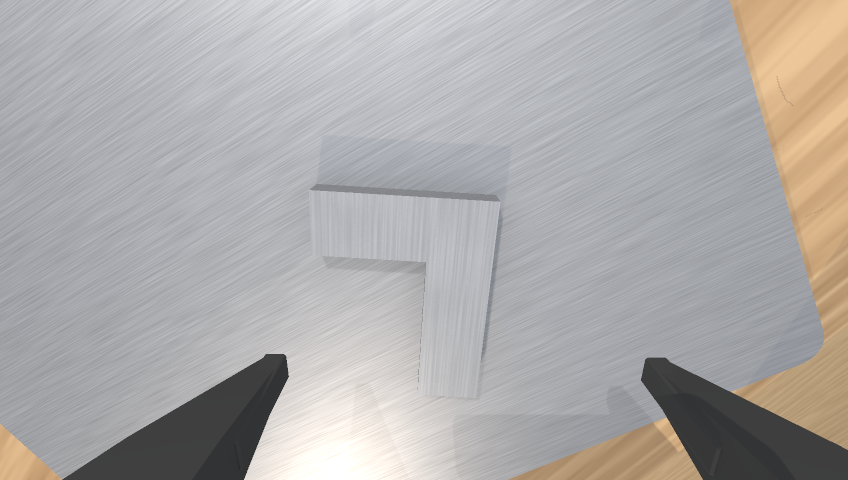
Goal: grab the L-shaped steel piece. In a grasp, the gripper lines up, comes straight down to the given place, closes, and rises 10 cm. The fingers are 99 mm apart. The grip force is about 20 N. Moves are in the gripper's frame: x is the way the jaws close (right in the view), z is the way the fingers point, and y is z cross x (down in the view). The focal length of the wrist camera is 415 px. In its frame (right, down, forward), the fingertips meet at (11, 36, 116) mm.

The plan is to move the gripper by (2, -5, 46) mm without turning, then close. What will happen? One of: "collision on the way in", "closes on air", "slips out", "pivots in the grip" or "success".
success

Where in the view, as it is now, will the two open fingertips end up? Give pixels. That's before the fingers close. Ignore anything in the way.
(330, 281) and (591, 282)

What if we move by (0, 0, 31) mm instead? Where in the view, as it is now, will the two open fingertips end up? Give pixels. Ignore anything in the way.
(316, 310) and (599, 313)
